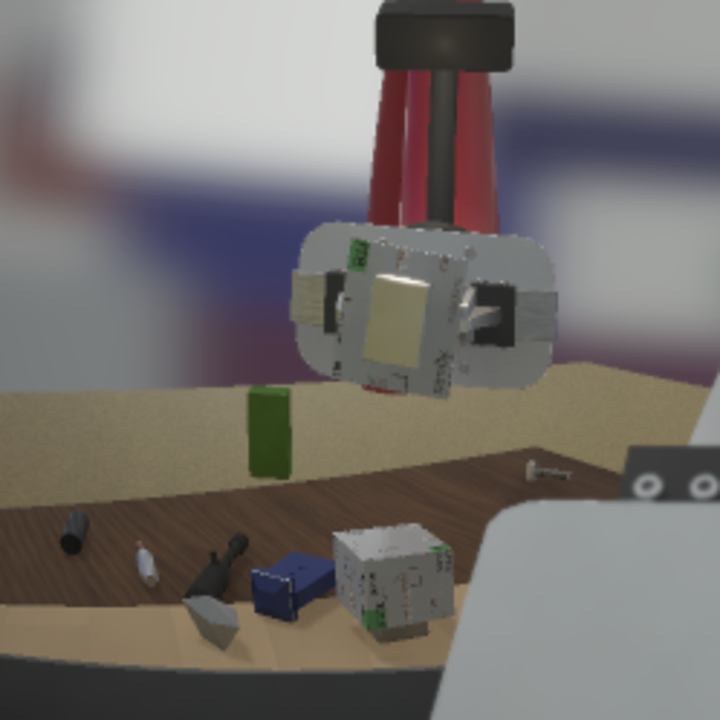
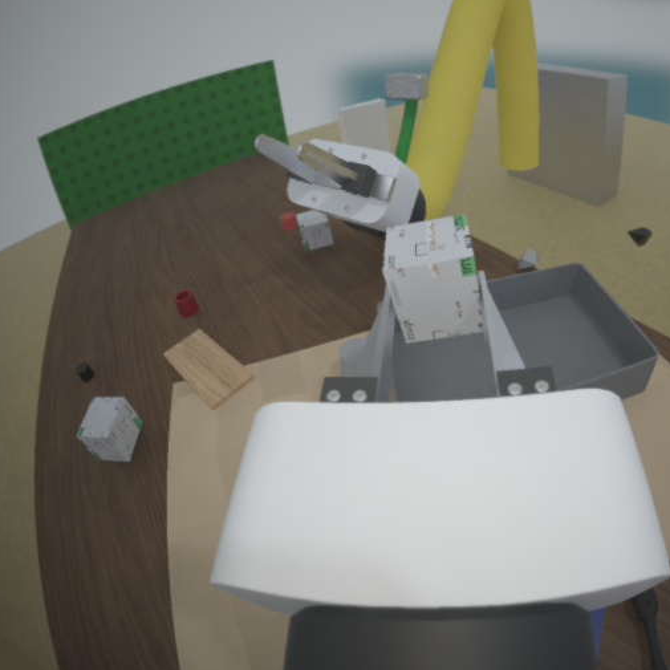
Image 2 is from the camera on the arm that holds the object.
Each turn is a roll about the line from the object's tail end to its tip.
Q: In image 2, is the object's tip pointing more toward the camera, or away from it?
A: away
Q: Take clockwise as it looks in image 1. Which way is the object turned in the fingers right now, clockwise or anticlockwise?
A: clockwise
